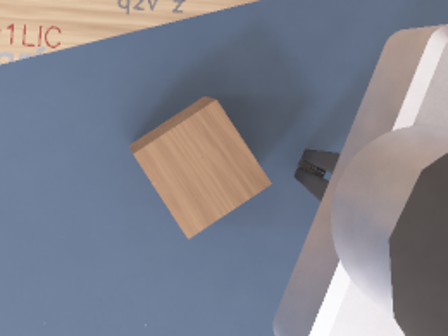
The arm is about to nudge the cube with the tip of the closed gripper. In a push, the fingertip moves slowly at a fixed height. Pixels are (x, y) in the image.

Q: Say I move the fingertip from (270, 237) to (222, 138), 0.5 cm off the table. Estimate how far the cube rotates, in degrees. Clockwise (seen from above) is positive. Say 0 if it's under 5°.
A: -43
